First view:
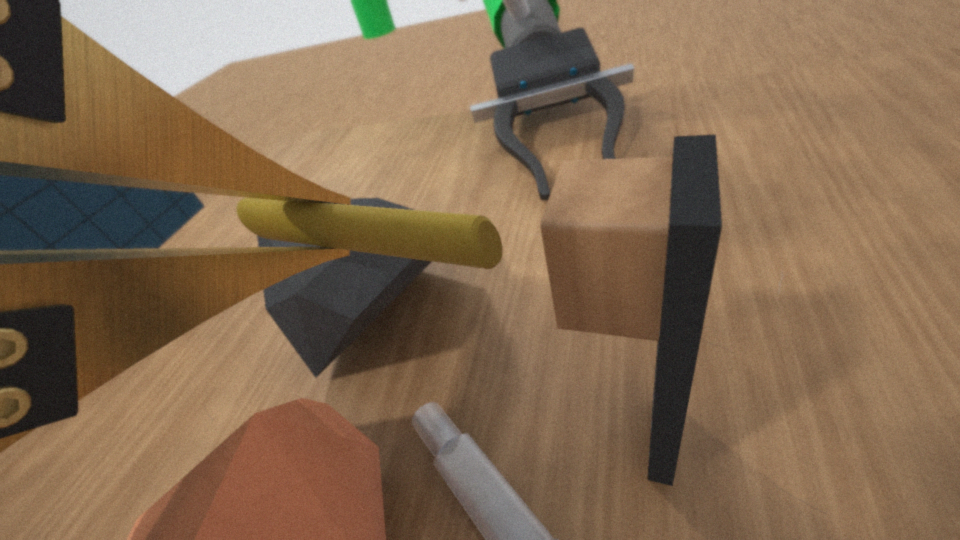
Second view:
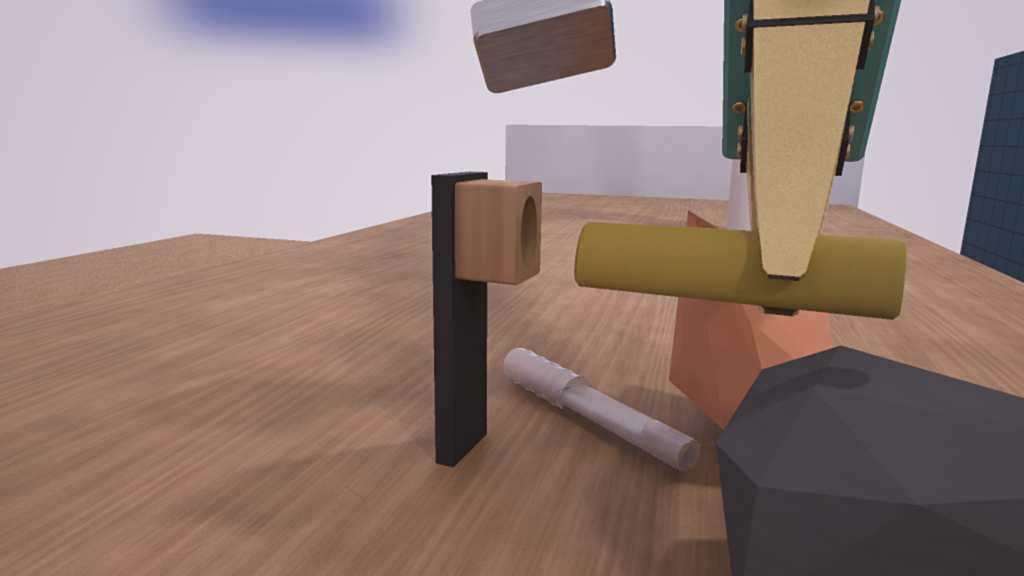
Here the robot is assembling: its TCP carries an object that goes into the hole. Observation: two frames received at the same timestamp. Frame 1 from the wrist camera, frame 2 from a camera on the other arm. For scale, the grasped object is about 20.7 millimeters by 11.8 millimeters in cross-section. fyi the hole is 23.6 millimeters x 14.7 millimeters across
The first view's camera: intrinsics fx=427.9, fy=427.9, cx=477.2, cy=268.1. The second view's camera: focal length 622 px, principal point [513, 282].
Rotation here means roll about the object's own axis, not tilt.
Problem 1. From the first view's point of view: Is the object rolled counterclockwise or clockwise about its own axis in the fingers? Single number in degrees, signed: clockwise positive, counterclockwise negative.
25
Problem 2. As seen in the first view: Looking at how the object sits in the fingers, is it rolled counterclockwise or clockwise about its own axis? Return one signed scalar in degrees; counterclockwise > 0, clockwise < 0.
-25
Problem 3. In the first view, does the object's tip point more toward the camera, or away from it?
Toward
